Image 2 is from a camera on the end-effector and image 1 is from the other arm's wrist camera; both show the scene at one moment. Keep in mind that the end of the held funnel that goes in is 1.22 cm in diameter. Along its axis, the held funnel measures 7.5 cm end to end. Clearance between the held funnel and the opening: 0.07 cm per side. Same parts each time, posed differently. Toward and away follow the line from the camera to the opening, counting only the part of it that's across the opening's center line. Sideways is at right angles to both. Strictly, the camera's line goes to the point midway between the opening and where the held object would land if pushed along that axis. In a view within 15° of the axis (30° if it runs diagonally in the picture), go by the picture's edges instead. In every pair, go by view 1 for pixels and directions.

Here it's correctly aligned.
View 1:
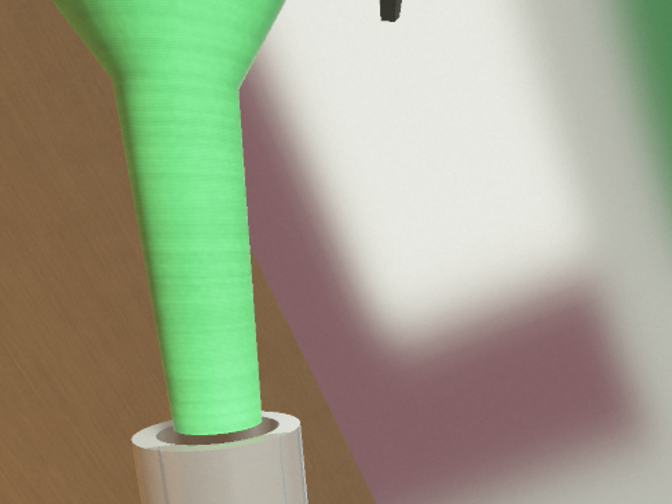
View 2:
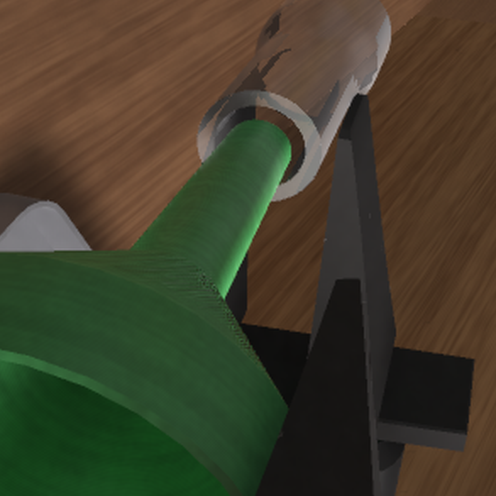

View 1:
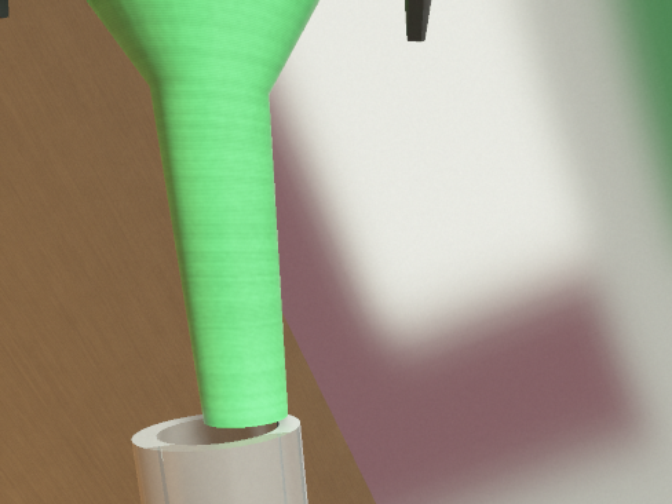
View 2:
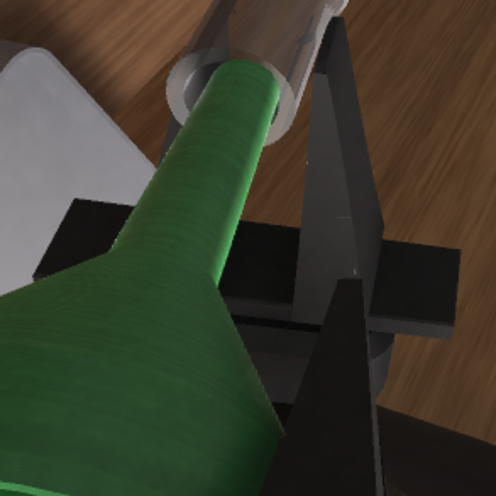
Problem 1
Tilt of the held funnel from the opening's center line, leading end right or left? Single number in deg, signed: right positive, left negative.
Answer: 0
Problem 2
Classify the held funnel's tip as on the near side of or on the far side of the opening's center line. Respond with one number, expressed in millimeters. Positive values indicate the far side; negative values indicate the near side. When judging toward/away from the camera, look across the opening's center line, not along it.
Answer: 2.0
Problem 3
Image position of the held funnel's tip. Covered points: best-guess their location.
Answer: (246, 417)
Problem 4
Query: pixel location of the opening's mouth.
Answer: (219, 429)
